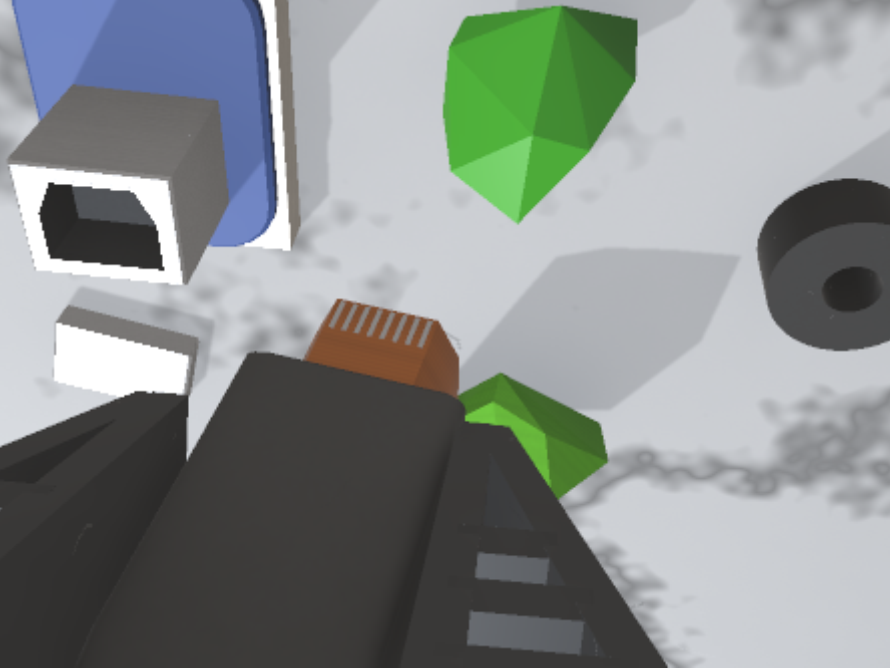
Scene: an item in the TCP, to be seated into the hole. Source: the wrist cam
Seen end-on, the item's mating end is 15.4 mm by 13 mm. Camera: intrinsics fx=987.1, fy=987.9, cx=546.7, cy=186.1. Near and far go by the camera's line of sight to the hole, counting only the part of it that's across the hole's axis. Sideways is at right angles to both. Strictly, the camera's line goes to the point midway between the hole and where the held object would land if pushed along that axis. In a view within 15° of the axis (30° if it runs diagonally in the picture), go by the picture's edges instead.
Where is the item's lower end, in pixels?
[390, 347]

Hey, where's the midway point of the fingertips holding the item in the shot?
[319, 482]

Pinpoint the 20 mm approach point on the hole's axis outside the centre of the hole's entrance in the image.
[28, 332]

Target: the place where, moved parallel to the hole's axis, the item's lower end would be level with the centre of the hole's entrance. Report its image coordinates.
[425, 203]

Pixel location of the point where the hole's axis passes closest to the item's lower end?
[3, 370]

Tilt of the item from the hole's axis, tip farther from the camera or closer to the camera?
closer

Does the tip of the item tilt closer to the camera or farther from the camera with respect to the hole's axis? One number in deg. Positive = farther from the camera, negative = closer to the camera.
-9.5

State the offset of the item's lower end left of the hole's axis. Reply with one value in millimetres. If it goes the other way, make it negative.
-36

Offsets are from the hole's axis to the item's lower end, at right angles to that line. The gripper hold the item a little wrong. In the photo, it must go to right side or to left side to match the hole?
Left side

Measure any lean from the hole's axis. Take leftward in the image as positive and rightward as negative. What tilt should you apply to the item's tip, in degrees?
6.0°

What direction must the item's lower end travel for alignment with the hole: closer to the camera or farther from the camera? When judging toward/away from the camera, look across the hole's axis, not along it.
farther

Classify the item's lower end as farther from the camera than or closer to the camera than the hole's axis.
closer
